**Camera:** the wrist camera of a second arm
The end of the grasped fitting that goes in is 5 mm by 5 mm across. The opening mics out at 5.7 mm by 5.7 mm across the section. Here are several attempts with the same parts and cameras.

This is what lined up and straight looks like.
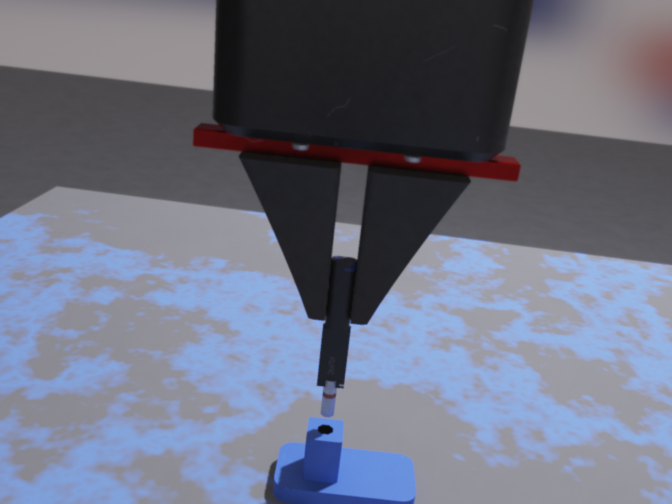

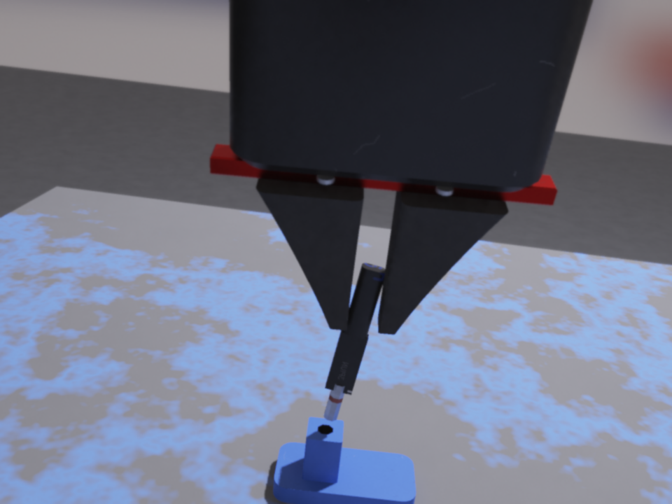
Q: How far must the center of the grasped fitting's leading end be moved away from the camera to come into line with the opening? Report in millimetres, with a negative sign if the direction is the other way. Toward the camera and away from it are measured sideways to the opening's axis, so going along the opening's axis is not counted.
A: 0.9
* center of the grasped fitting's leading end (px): (330, 416)
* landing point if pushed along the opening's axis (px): (328, 431)
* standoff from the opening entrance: 6.4 mm

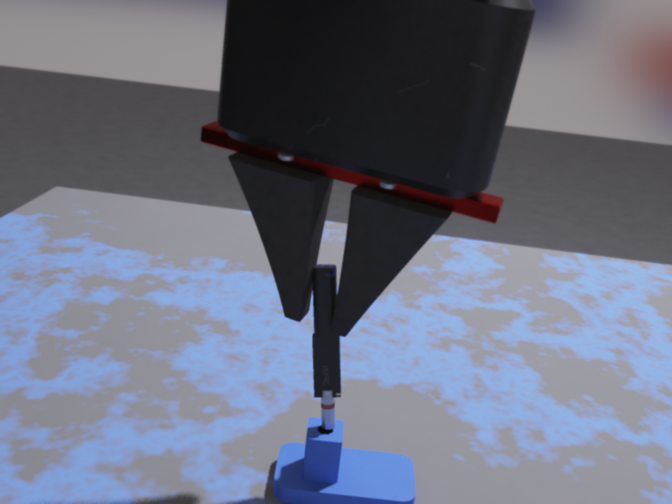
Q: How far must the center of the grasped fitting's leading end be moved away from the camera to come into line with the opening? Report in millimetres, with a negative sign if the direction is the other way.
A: -0.6
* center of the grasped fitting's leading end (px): (328, 426)
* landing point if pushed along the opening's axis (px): (328, 428)
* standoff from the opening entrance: 1.2 mm

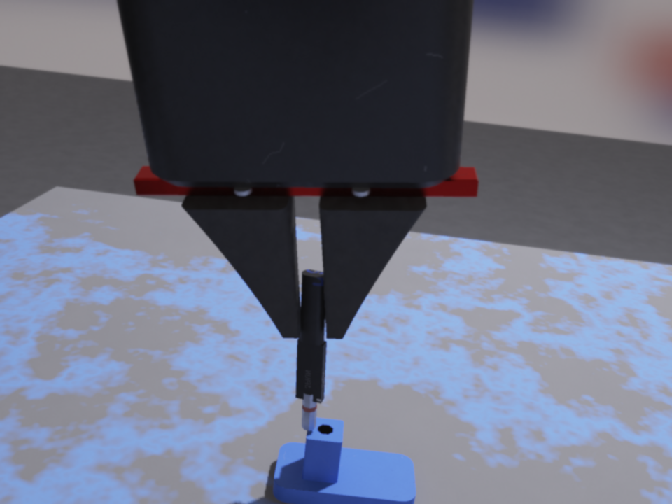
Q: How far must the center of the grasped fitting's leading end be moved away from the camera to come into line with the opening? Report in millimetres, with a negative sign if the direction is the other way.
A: 1.6
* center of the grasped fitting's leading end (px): (308, 426)
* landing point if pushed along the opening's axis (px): (308, 430)
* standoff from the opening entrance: 1.6 mm
